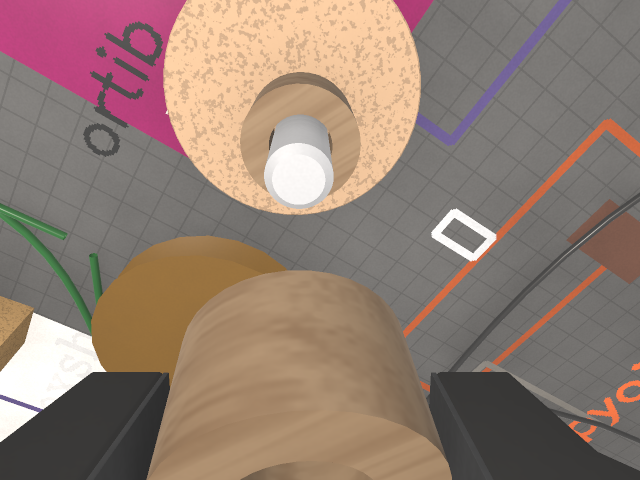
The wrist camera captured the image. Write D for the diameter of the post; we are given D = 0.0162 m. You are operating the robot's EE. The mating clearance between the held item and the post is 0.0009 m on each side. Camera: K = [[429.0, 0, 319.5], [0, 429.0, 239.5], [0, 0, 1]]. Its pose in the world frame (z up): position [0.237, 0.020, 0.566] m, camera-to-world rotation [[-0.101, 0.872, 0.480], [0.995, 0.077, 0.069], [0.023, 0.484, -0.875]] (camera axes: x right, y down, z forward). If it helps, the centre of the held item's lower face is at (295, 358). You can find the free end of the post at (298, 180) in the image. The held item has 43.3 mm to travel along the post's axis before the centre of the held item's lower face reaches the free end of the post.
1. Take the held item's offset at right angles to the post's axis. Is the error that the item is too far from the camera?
Yes

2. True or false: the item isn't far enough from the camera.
False

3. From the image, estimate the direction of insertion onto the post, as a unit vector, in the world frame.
[0.00, 0.00, -1.00]

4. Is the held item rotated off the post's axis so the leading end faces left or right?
Left

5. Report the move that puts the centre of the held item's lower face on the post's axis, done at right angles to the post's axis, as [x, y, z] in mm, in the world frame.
[-12.4, -1.3, 0.0]

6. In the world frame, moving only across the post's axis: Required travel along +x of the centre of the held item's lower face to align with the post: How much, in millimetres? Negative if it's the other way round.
-12

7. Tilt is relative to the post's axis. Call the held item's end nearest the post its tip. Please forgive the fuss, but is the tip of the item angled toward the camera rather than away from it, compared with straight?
Yes

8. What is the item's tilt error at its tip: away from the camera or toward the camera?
The tip is off by 3° toward the camera.

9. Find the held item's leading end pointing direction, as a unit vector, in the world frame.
[-0.05, -0.06, -1.00]
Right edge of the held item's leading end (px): (402, 356)
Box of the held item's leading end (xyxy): [182, 269, 403, 426]
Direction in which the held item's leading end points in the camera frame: [-0.08, -0.53, 0.84]
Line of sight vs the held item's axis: 47°
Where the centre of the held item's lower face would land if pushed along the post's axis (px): (300, 228)
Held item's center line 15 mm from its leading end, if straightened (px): (291, 446)
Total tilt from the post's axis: 5°
